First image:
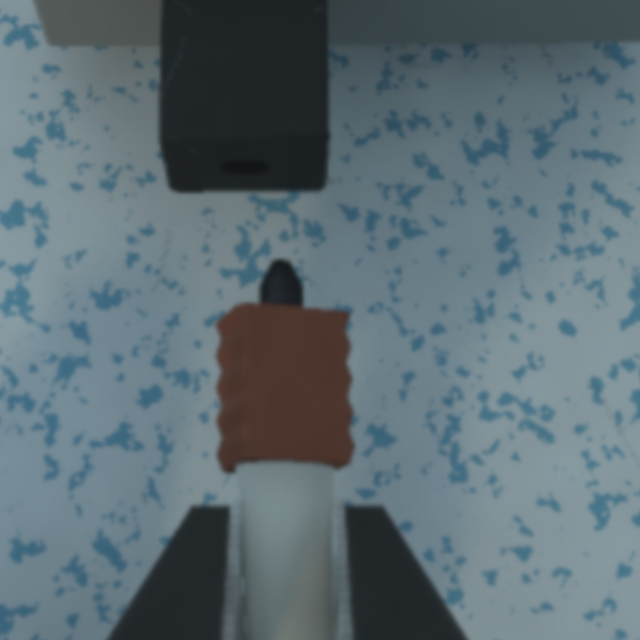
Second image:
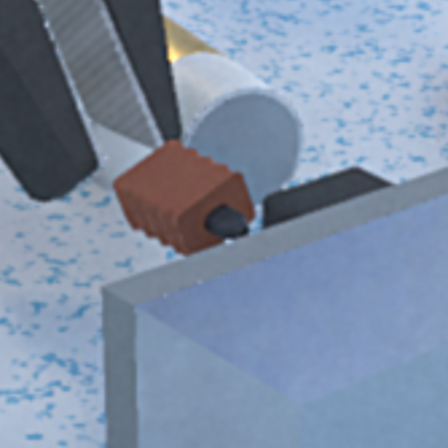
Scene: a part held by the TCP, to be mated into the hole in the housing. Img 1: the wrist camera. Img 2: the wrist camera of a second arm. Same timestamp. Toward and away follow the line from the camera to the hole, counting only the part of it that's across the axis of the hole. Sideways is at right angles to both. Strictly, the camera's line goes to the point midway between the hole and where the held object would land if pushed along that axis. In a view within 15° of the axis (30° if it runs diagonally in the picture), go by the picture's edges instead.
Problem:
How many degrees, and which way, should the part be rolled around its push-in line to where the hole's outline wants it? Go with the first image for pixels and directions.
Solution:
20.1° counterclockwise.
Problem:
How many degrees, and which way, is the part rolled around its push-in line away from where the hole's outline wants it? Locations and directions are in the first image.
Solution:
20.1° clockwise.
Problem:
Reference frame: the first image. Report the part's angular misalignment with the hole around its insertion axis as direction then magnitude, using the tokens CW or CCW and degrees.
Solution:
CW 20.1
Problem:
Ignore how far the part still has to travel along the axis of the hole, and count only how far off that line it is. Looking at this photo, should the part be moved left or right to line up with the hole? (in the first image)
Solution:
It should be moved left.
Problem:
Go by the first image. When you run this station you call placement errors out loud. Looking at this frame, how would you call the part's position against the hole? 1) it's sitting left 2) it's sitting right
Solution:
2
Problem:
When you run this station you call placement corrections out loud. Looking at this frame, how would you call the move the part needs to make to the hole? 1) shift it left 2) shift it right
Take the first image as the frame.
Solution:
1
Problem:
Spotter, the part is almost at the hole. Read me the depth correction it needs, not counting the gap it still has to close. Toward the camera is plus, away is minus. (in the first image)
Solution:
+2.3 mm
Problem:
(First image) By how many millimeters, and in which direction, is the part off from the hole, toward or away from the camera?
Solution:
2.3 mm away from the camera
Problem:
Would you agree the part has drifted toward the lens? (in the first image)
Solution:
No
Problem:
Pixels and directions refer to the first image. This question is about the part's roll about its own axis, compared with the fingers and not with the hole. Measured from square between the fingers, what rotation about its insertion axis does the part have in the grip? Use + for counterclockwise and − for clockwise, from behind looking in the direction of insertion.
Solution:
-20.1°
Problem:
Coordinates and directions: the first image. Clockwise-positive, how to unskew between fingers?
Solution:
-20.1°
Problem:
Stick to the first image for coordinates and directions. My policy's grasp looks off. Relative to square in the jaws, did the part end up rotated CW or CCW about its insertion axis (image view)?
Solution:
CW
